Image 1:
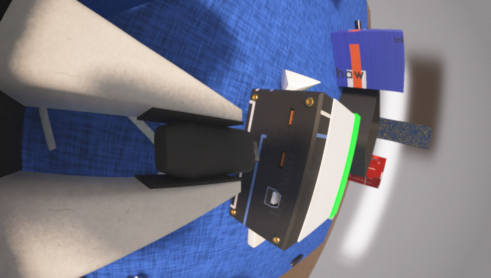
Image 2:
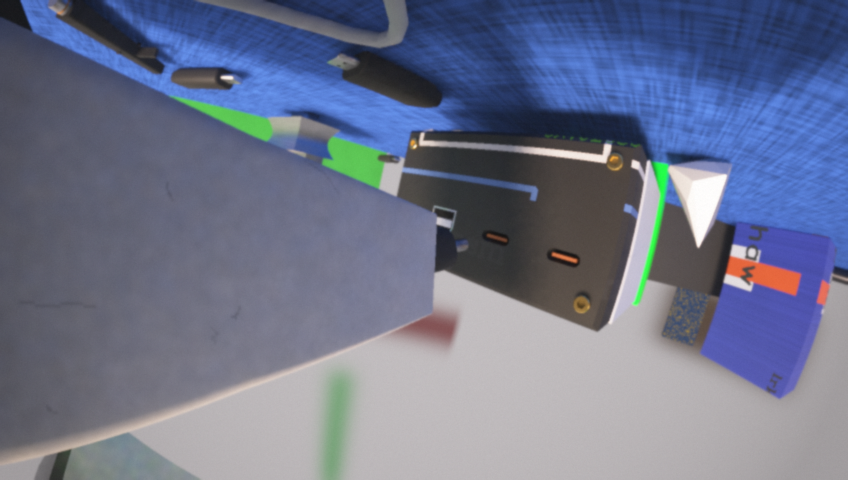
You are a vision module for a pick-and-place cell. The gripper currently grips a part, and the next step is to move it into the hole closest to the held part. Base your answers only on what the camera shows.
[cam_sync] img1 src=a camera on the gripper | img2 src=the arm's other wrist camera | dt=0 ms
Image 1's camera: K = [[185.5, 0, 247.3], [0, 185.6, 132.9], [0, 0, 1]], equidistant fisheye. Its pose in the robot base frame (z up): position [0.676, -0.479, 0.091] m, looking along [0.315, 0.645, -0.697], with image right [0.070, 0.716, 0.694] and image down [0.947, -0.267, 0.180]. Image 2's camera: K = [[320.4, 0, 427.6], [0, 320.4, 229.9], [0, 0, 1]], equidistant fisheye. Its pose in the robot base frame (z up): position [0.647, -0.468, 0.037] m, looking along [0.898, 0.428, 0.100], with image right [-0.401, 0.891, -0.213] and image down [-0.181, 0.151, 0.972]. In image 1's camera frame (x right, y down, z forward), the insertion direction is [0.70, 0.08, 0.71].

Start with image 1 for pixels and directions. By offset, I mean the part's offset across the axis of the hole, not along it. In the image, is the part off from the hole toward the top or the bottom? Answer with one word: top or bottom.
top
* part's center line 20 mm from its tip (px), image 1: [218, 150]
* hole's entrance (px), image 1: [281, 159]
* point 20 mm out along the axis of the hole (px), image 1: [253, 160]
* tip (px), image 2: [453, 246]
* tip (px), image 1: [255, 151]

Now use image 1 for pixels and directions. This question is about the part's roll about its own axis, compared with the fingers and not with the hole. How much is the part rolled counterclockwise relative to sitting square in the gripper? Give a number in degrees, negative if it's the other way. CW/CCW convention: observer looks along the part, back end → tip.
+10
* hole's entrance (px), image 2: [495, 237]

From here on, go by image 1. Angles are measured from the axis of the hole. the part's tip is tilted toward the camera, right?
no

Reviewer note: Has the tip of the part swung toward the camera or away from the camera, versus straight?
The tip has swung 10° away from the camera.
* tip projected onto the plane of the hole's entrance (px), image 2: [506, 249]
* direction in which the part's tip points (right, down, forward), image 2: [0.69, -0.09, 0.71]

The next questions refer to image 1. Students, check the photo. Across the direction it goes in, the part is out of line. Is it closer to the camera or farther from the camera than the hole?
Closer

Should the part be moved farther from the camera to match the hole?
Yes
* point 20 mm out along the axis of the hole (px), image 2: [447, 232]
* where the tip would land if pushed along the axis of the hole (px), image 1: [287, 151]

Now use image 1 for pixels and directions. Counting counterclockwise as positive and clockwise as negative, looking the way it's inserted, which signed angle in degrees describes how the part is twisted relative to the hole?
23°

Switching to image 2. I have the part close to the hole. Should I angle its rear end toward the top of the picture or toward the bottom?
Top

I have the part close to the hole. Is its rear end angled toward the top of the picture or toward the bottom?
Bottom
